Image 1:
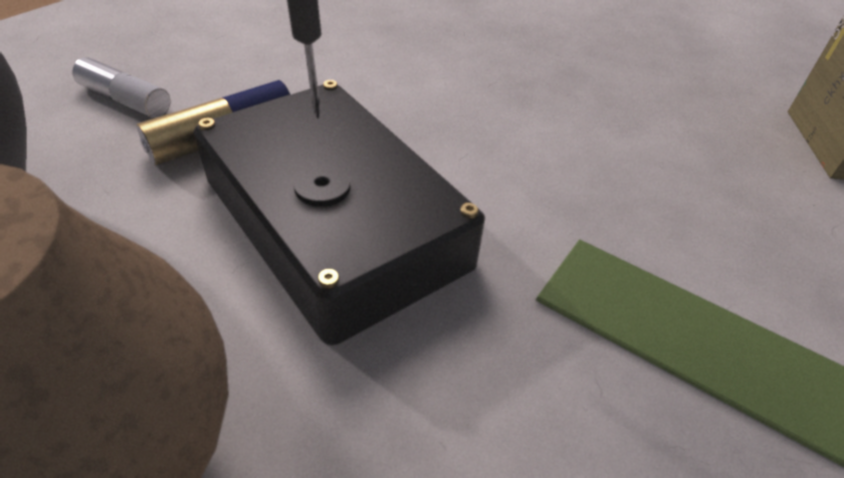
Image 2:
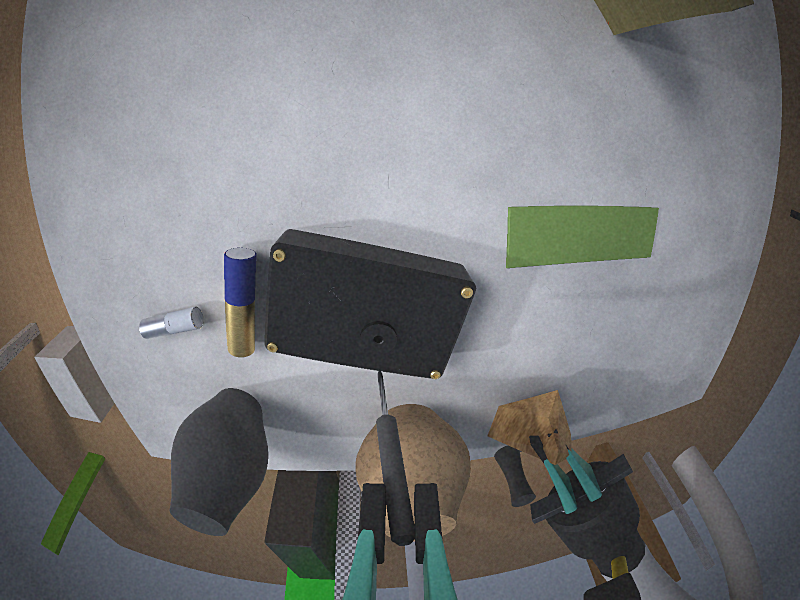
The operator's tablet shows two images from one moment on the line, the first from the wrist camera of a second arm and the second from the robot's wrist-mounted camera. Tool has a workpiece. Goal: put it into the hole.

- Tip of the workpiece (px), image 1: (318, 118)
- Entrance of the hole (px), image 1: (321, 181)
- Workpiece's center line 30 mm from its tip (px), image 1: (306, 34)
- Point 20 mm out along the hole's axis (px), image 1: (317, 133)
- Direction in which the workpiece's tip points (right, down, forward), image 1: [-0.04, 0.61, 0.79]
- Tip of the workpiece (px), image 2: (379, 369)
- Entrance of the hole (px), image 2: (378, 339)
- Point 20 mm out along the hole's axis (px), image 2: (379, 363)
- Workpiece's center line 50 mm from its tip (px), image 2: (392, 464)
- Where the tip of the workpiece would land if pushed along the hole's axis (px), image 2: (378, 338)
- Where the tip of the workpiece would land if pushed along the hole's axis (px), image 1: (323, 180)

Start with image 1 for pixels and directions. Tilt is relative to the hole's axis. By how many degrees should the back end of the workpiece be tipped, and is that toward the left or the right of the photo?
2°, toward the right.

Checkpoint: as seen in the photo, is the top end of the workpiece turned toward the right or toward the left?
left

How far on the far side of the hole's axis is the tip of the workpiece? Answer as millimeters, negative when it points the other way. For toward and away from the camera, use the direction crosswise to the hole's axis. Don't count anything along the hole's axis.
0.6

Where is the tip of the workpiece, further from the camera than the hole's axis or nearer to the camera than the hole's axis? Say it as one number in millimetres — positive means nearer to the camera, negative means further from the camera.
-0.6

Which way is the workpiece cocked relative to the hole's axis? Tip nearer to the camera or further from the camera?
Further

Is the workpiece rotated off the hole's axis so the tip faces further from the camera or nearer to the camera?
Further

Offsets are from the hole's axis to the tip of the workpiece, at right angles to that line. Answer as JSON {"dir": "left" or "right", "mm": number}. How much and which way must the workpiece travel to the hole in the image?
{"dir": "left", "mm": 0.7}

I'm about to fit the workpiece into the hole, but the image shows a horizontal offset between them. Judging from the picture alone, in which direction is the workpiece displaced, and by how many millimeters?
Right, 0.7 mm.
